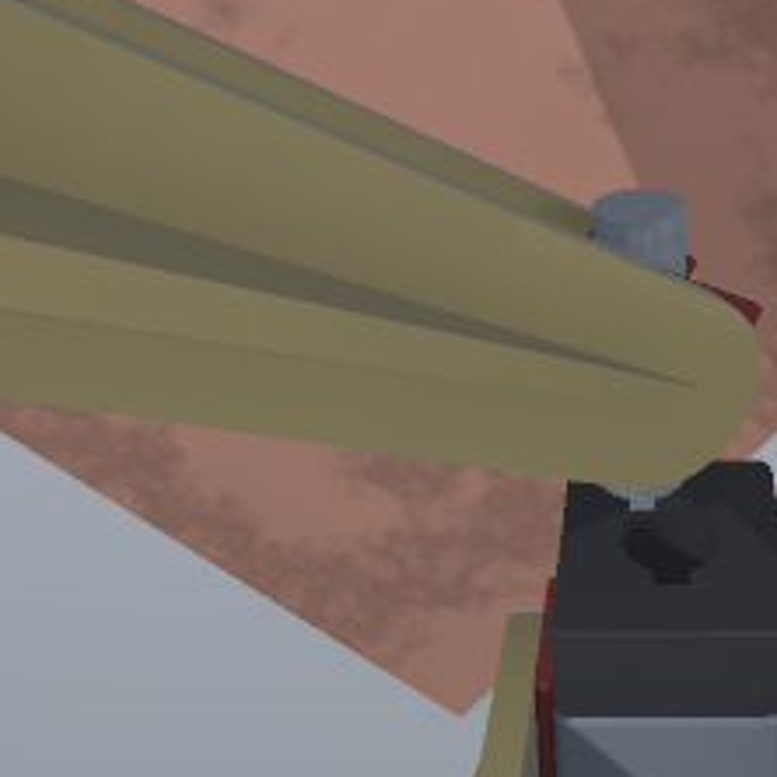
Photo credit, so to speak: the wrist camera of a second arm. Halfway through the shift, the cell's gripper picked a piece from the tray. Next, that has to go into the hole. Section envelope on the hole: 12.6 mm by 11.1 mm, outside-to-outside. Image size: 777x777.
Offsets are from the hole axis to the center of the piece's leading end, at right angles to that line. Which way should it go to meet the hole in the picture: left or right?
Right
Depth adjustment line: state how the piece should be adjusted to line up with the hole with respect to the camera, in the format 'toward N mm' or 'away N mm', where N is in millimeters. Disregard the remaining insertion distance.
toward 2.3 mm
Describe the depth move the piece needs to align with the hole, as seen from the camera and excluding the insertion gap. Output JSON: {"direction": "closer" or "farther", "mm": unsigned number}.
{"direction": "closer", "mm": 2.3}
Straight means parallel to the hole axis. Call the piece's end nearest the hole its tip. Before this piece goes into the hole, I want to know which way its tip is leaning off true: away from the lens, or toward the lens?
Toward the lens
